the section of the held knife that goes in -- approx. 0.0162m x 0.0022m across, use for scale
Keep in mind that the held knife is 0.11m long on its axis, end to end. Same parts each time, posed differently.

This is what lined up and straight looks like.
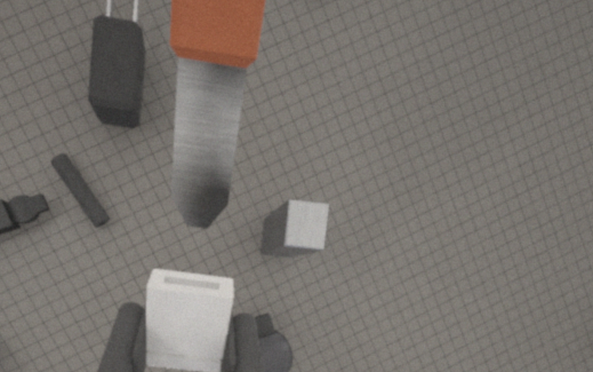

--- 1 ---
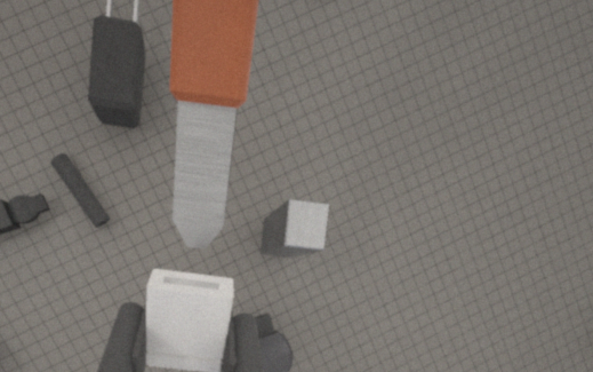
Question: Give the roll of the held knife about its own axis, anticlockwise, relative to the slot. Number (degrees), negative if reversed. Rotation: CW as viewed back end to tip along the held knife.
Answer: -10

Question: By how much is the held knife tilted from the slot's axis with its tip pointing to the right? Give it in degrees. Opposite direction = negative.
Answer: 1

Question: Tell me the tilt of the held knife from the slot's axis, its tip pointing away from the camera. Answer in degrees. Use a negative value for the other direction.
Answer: -5

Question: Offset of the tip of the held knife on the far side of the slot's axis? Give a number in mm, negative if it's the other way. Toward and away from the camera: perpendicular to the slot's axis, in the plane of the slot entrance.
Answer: 6.2

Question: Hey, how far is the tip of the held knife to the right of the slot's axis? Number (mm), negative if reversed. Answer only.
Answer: 0.3

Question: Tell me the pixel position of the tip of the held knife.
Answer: [196, 247]

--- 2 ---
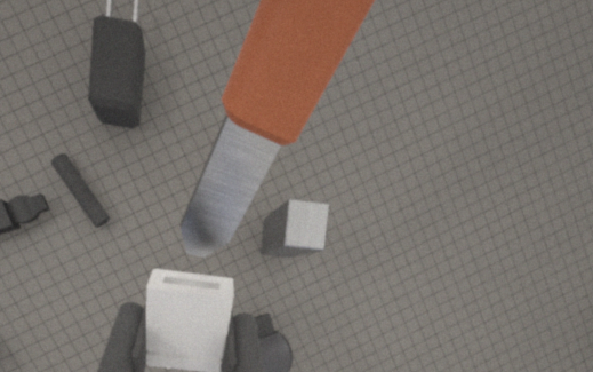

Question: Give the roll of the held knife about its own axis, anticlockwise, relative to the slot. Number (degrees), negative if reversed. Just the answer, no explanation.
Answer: 16

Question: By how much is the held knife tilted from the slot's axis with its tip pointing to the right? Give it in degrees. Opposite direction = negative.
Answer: -17

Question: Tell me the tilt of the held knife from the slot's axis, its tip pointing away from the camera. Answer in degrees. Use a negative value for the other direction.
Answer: 8

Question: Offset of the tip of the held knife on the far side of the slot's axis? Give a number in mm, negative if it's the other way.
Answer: 1.9

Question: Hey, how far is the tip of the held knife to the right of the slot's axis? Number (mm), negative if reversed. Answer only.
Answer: 0.1

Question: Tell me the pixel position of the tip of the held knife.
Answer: [195, 254]

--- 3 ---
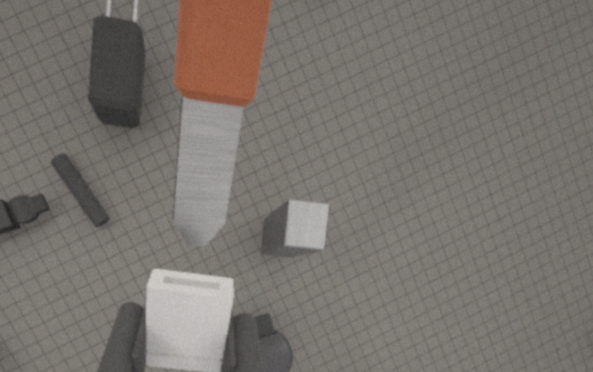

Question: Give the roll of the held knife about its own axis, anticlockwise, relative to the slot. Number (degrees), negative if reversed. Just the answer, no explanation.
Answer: 17

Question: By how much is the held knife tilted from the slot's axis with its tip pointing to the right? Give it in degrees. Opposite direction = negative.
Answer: -1

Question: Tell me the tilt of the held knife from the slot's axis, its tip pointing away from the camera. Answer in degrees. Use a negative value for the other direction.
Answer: 1

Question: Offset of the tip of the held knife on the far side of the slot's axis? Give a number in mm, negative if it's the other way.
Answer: 4.9

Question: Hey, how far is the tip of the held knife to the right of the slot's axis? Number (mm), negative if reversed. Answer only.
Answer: 0.2

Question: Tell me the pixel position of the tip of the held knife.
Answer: [196, 245]

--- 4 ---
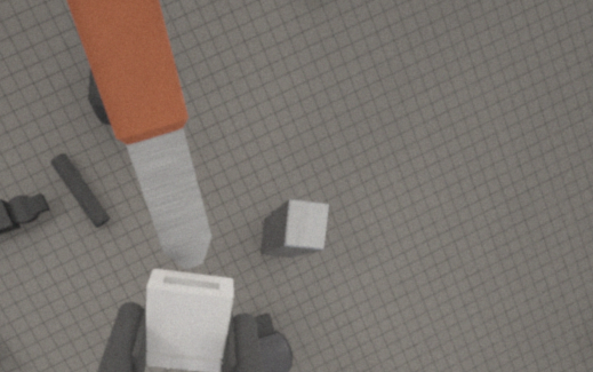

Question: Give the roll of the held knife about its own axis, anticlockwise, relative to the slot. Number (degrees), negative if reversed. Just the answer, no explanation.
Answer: 17

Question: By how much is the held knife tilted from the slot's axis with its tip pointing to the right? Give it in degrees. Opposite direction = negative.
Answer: 21

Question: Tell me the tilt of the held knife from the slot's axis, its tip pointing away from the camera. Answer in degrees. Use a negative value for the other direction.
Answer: 0

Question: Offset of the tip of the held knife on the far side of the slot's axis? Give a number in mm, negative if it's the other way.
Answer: 5.4

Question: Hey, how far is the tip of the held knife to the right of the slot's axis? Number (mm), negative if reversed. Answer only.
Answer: 0.1

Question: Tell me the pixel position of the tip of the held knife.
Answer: [194, 265]

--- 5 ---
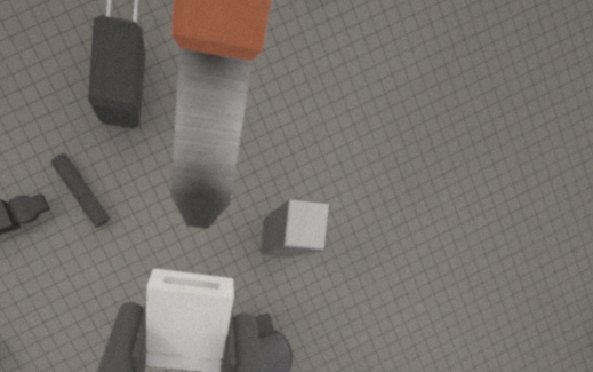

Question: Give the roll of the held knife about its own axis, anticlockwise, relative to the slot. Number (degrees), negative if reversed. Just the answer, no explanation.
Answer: 2

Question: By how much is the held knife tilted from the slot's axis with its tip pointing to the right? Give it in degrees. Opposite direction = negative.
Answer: -1

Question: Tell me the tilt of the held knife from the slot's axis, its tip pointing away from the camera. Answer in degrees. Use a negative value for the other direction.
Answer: 0

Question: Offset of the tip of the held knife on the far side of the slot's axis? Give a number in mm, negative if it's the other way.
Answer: -4.3

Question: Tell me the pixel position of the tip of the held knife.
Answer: [197, 226]

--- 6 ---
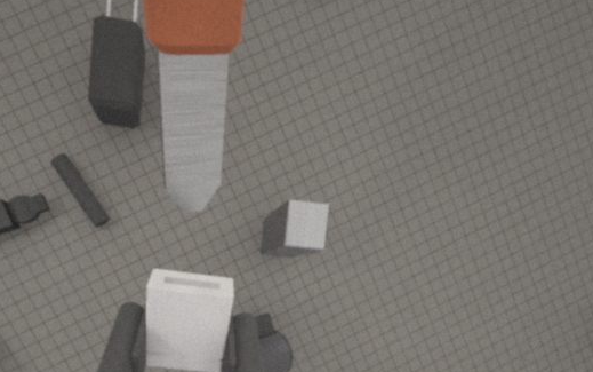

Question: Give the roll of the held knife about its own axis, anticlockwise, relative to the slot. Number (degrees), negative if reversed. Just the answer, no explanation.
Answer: 22

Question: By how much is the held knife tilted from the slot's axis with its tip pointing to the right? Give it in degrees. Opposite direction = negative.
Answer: 4

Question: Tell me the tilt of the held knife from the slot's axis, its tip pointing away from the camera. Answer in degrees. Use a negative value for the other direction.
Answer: 13

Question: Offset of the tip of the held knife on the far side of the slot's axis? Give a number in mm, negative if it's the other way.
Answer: 4.8

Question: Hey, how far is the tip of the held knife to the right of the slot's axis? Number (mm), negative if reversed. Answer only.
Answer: -1.9

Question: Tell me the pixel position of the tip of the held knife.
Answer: [192, 210]

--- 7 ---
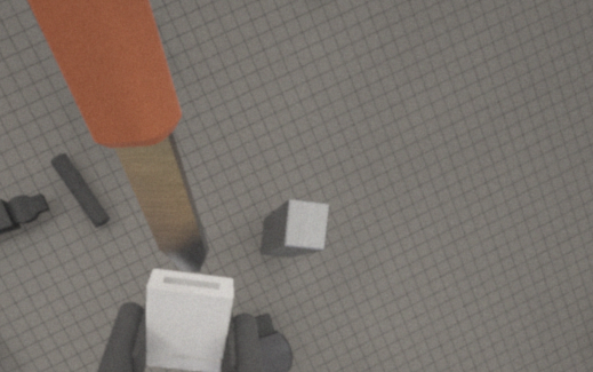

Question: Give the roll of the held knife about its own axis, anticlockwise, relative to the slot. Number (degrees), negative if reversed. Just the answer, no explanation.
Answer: -24

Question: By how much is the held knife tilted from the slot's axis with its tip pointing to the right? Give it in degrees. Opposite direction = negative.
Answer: 21

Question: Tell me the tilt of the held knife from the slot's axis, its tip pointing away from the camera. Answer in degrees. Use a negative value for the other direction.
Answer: 13

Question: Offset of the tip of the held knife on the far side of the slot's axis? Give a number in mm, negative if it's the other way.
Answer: -5.0

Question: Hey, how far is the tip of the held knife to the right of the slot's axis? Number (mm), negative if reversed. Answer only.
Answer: -0.4

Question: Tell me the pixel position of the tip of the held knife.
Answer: [191, 270]
